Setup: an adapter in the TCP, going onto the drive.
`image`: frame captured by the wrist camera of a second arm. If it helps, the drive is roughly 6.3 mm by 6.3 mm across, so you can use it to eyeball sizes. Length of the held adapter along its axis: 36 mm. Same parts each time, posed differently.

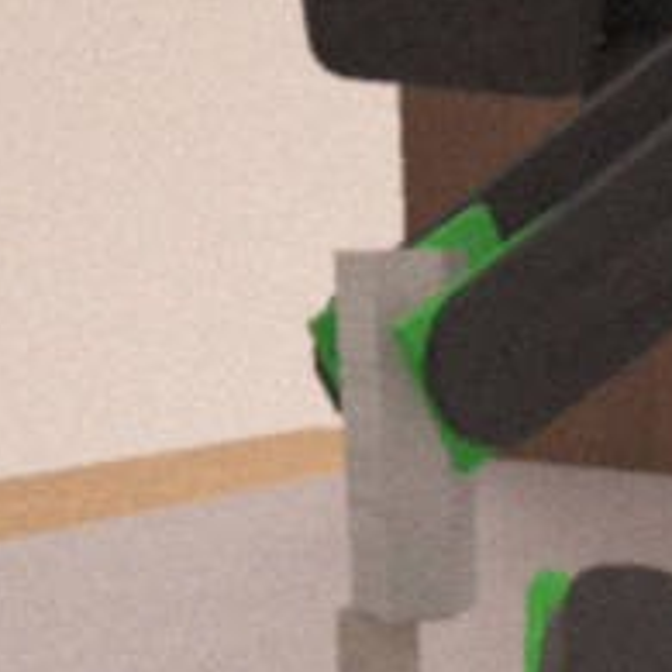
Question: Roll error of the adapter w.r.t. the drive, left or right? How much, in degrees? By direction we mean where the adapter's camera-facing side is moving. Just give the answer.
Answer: 0°
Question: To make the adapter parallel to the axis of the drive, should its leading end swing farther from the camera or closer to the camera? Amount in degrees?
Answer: 0°
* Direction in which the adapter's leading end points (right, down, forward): [0.01, 0.97, 0.26]

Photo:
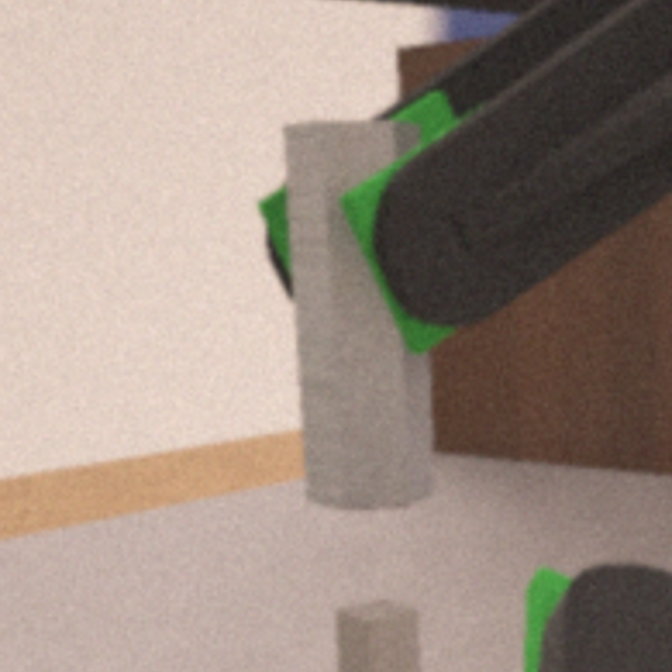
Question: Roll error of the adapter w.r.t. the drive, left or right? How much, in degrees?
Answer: 0°
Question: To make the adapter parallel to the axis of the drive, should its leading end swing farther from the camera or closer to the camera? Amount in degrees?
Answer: 0°
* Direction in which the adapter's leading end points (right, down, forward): [0.01, 0.97, 0.26]

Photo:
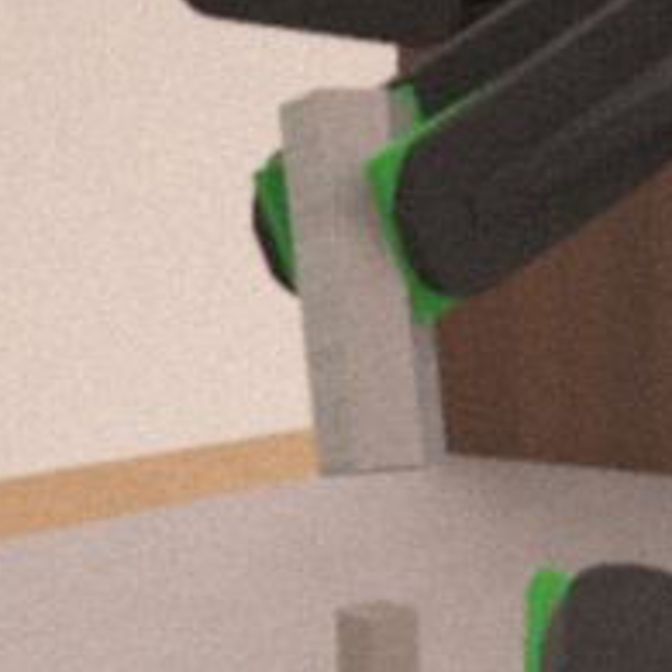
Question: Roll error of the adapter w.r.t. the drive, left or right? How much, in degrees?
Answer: Right, 3°
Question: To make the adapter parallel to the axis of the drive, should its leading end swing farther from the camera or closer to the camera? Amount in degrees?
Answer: Farther, 10°
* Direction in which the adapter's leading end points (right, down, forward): [0.09, 0.99, 0.10]

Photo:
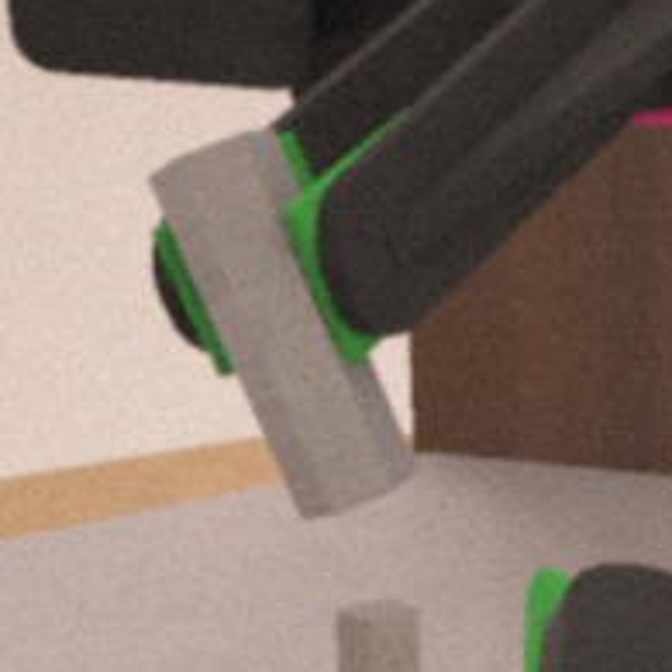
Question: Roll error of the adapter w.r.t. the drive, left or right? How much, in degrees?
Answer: 0°
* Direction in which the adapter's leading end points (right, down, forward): [0.37, 0.90, 0.25]

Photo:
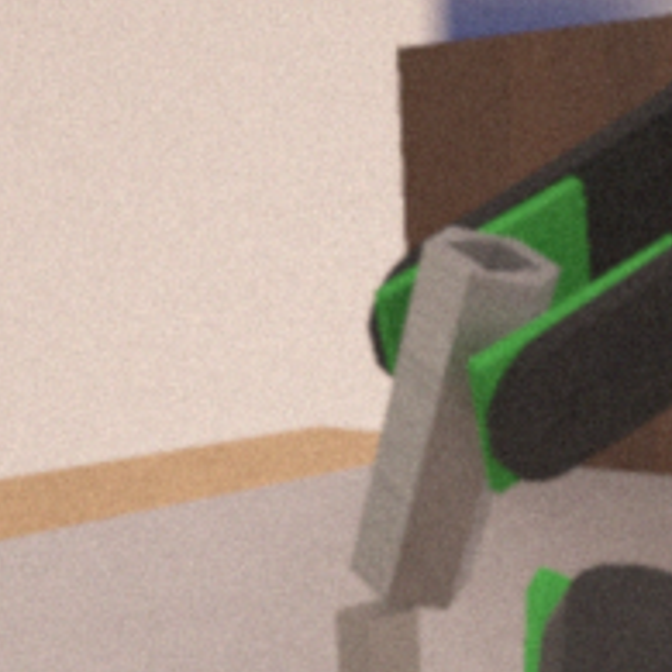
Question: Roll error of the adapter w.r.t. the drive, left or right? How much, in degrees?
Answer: Right, 3°
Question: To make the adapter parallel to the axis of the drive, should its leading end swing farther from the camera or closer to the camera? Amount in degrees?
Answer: Closer, 20°
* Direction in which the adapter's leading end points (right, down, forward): [-0.27, 0.81, 0.52]

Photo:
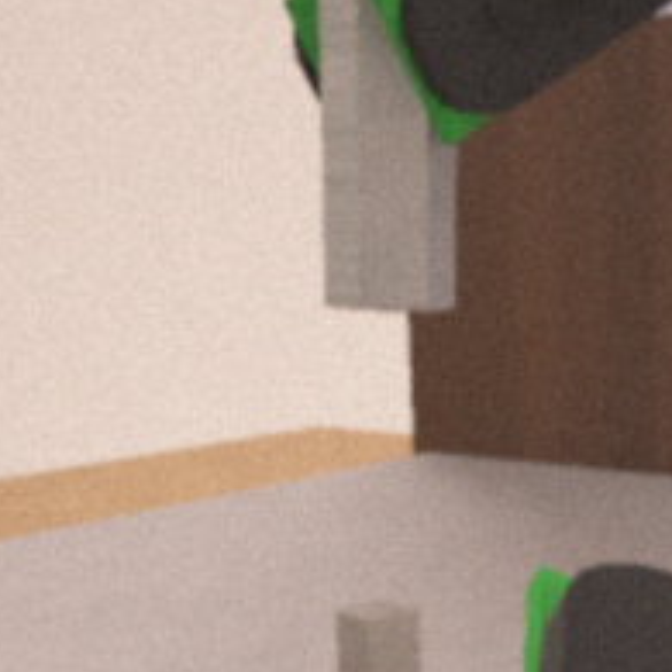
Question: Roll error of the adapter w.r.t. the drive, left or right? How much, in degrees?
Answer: Left, 2°
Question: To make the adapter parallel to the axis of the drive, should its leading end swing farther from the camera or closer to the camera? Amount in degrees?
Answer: 0°
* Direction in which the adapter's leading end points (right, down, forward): [-0.03, 0.97, 0.26]

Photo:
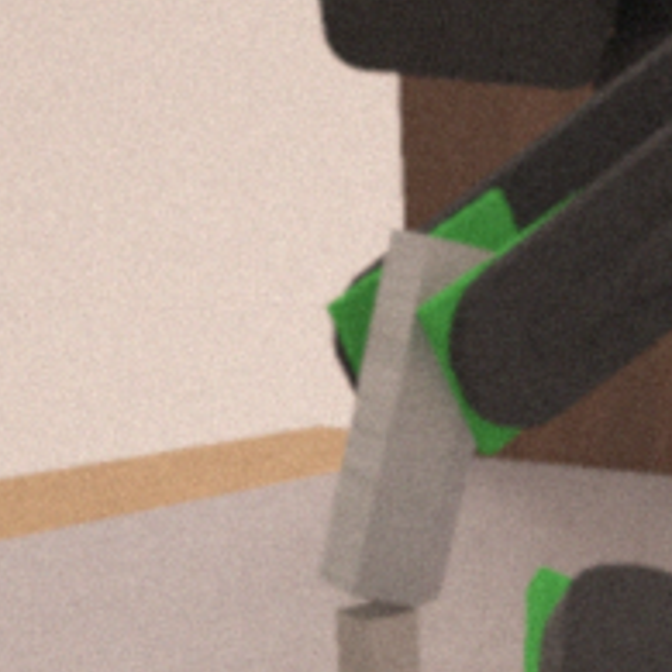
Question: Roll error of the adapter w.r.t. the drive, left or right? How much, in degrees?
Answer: 0°
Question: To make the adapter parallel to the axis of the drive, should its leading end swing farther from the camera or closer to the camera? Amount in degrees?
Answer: 0°
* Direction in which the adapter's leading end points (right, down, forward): [-0.24, 0.95, 0.21]

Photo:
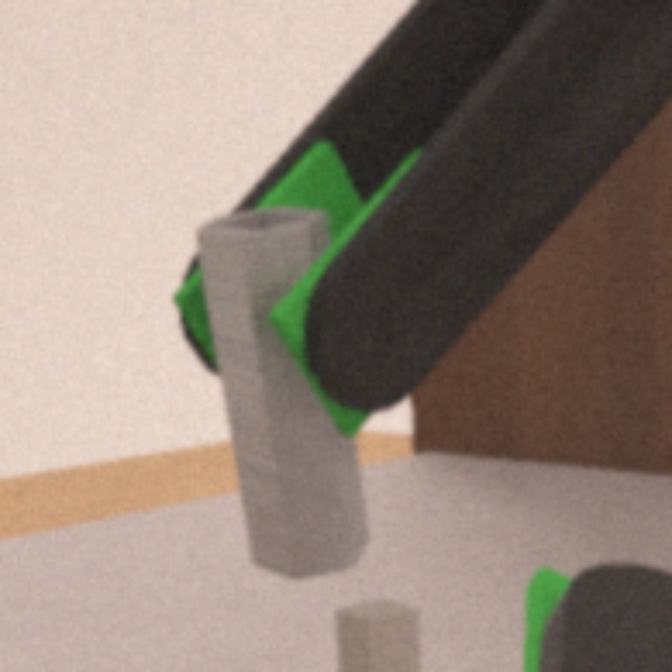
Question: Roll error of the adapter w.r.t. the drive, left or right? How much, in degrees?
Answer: Right, 9°
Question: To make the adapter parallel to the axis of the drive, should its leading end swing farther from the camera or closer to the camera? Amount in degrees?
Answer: Closer, 12°
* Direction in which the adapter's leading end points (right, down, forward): [0.06, 0.88, 0.46]
